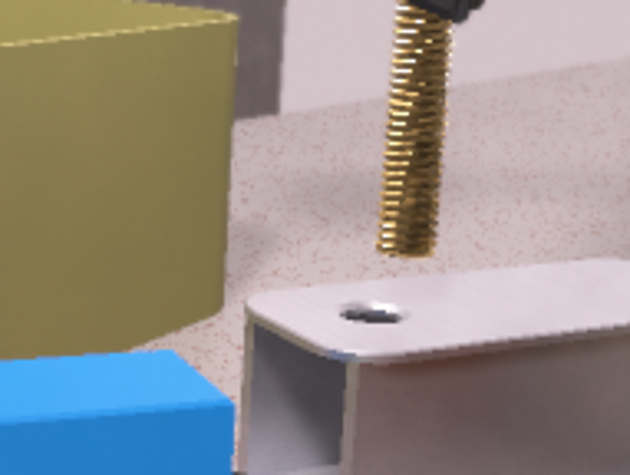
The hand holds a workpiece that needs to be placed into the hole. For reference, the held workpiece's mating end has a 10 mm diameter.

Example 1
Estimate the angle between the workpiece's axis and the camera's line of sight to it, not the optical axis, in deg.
77.1
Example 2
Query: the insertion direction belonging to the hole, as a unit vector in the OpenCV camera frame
[-0.06, 0.98, 0.19]
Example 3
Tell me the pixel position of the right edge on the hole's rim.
(404, 314)
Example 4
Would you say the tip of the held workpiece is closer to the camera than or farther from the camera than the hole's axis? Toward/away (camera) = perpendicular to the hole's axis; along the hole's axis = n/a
farther
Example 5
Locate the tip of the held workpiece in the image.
(405, 252)
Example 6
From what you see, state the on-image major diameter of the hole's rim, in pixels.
66
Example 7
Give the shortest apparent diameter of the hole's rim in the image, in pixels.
17
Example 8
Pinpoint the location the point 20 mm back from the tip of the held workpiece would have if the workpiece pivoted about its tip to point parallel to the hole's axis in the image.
(414, 127)
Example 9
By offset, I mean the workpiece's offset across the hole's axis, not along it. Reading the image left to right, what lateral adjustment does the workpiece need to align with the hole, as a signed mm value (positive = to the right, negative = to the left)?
-4.6 mm
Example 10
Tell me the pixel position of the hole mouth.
(372, 312)
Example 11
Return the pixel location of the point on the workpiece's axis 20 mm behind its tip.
(415, 127)
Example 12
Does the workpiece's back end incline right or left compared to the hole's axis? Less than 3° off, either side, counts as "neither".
neither
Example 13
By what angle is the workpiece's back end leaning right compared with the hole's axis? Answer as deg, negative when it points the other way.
0.5
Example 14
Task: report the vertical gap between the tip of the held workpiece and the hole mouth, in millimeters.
9.2
